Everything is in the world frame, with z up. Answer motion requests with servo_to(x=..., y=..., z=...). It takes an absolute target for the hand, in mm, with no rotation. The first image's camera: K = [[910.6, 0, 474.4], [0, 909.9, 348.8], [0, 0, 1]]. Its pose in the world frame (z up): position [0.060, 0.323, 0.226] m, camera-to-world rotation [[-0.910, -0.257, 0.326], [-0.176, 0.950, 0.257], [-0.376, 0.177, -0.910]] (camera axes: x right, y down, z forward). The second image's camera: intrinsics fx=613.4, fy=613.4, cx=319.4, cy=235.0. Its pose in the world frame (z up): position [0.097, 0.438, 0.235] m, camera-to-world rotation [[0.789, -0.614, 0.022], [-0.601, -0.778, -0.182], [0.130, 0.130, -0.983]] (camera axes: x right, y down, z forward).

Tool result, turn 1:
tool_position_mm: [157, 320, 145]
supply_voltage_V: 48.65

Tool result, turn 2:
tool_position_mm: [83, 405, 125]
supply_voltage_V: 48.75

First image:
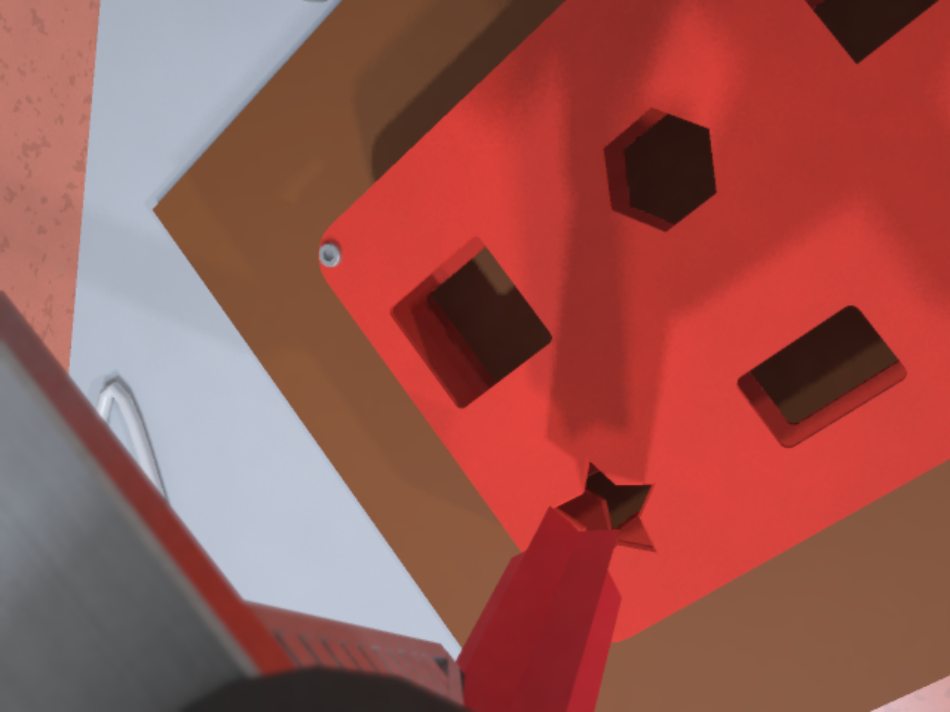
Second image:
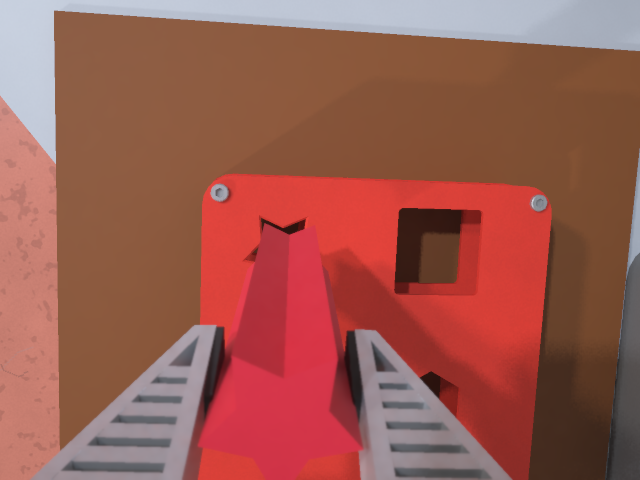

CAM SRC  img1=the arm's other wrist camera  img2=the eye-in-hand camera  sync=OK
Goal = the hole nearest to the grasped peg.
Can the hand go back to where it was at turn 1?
servo_to(x=157, y=320, z=145)
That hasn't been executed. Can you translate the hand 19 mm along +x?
servo_to(x=102, y=405, z=125)
